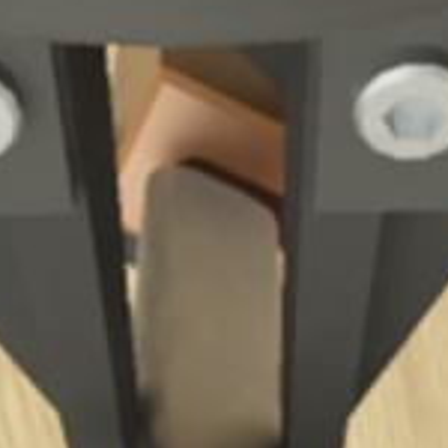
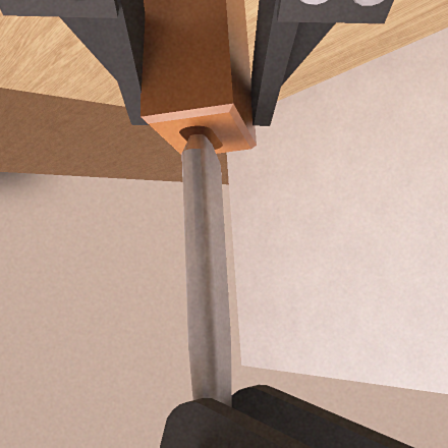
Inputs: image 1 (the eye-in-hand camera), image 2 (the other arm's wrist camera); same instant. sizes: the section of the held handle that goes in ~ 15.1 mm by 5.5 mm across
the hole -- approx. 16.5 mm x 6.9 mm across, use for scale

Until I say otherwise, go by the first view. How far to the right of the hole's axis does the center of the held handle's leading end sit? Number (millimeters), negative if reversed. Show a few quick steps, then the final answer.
Leading end at (211, 194), hole at (235, 206)
Gap along the axis ≈ 1.7 mm
Pushed straight in, it lands at (211, 187)
Its miss has a component of 24.1 px left
Scale that way ≈ 9.08 px/mm
Offset = 24.1 / 9.08 = 2.7 mm
Final answer: -2.7

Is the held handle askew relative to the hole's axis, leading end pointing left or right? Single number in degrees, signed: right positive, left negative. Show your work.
Leading end at (211, 194)
30 mm back along its center line: (210, 320)
If it were straight, that would be at (210, 320)
The difference has a component of 0.0 px left
At about 10.79 px/mm, that's 0.0 / 10.79 = 0.0 mm
Its tail end leans asin(0.0 / 30) = 0° that way
Final answer: 0

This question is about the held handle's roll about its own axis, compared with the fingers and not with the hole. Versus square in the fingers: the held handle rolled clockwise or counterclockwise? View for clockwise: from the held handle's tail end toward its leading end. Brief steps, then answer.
Across its leading end, its midline runs from (173, 176) to (247, 211)
Square in the fingers, that would run from (169, 194) to (252, 193)
So it's rolled about 27° clockwise
Final answer: clockwise

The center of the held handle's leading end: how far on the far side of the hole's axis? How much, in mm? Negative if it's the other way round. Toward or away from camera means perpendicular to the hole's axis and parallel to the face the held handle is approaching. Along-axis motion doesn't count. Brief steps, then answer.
The first view: leading end at (211, 194), hole at (235, 206)
The second view: leading end at (201, 141), hole at (201, 139)
Let g be the gap along the axis, d the offset away from the first view's camera, and s the offset to the right in the first view
s ≈ -2.7 mm
In the first view it looks -1.3 mm out along the axis: 0.39 g + 0.92 d + 0.02 s = -1.3
In the second view it looks 0.5 mm out along the axis: 0.94 g + 0.22 d + 0.25 s = 0.5
Solving: g = 1.7 mm, d = -2.1 mm
Final answer: -2.1

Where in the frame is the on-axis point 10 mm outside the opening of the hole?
(236, 243)

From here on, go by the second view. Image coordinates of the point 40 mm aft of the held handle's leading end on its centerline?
(210, 345)

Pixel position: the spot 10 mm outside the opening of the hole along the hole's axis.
(204, 183)

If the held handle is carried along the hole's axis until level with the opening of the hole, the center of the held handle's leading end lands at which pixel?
(200, 133)
